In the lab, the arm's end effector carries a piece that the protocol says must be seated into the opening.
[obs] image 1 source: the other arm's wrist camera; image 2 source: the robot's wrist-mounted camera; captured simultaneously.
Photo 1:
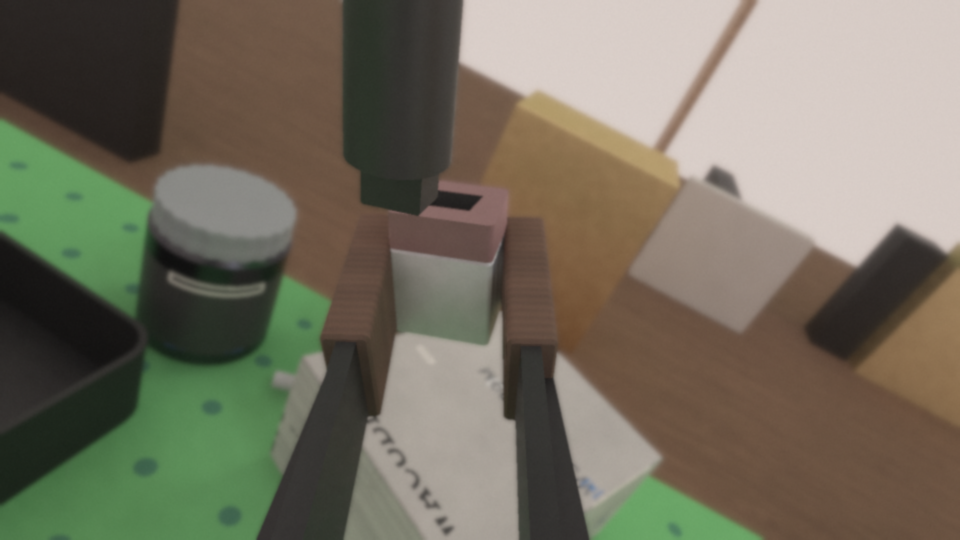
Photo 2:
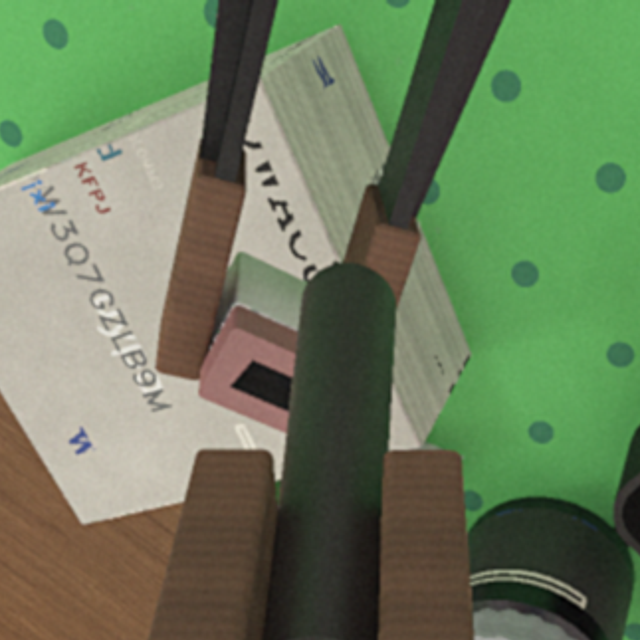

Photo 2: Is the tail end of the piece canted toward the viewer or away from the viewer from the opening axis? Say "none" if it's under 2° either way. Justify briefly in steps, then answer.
If it were straight, the piece would be seen about 28° from end-on
It's seen about 25° from end-on
Its tail end leans 28 - 25 = 3° toward the viewer, so its leading end points away from the viewer
=> toward
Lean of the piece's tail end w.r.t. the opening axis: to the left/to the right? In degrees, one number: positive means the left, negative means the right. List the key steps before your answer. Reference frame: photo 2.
Leading end at (350, 286)
50 mm back along its center line: (330, 524)
If it were straight, that would be at (374, 546)
The difference has a component of 43.1 px to the left
At about 10.92 px/mm, that's 43.1 / 10.92 = 3.9 mm
Its tail end leans asin(3.9 / 50) = 4° that way, so its leading end points to the right
=> 4
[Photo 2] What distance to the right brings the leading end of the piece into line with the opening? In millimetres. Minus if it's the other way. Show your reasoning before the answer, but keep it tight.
Leading end at (350, 286), opening at (268, 385)
Gap along the axis ≈ 12.1 mm
Pushed straight in, it lands at (346, 242)
Its miss has a component of 82.3 px to the right
Scale that way ≈ 7.25 px/mm
Offset = 82.3 / 7.25 = 11.4 mm
=> -11.4
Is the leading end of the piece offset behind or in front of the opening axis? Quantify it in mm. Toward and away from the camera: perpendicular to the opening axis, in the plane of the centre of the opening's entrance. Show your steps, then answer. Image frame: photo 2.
Photo 2: leading end at (350, 286), opening at (268, 385)
Photo 1: leading end at (396, 201), opening at (450, 199)
Let g be the gap along the axis, d the offset away from photo 2's camera, and s the offset to the right in photo 2
s ≈ 11.4 mm
In photo 2 it looks -12.5 mm out along the axis: 0.54 g + 0.84 d - 0.05 s = -12.5
In photo 1 it looks -0.2 mm out along the axis: 0.89 g + 0.44 d - 0.1 s = -0.2
Solving: g = 11.8 mm, d = -21.8 mm
=> in front, 21.8 mm
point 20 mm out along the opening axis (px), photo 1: (449, 70)
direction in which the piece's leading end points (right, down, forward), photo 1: [-0.11, 0.80, 0.59]
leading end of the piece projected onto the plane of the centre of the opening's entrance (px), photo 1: (401, 288)
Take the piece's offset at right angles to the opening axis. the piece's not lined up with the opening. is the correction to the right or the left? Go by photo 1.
to the right
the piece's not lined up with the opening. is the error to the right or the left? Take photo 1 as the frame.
to the left
